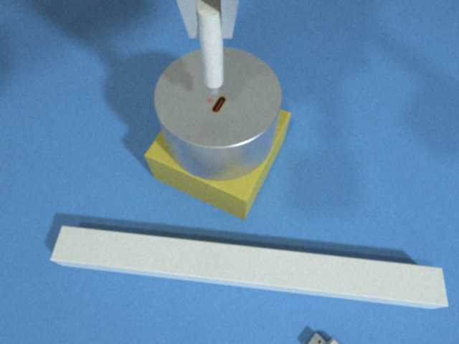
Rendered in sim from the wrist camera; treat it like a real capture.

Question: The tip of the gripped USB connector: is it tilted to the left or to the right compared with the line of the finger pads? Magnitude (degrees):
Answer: 0°
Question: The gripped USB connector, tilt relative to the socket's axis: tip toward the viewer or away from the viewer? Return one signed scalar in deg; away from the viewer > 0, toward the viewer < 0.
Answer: -1
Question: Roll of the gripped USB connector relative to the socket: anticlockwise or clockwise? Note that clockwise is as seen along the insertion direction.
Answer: anticlockwise
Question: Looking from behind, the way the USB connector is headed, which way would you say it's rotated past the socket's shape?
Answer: Counterclockwise.
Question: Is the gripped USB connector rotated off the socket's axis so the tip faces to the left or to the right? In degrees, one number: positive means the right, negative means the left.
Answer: 0
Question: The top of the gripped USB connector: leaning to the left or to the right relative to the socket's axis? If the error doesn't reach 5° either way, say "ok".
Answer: ok
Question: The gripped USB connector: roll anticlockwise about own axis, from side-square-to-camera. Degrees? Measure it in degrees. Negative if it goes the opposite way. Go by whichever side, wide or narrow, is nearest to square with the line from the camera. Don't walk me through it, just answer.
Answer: -4
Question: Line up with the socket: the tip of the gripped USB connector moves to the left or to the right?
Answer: right
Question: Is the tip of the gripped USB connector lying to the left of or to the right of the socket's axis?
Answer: left
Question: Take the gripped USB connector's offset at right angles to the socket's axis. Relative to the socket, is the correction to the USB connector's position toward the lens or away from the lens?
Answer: Away from the lens
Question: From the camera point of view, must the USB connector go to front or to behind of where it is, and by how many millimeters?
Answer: To behind, 2 mm
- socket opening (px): [218, 104]
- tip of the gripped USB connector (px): [215, 86]
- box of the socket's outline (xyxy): [212, 96, 225, 112]
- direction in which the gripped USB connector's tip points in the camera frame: [0.01, 0.46, 0.89]
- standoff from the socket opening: 14 mm
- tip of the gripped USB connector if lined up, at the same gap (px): [217, 82]
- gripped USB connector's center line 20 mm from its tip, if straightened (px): [212, 46]
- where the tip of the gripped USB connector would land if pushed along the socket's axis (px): [216, 108]
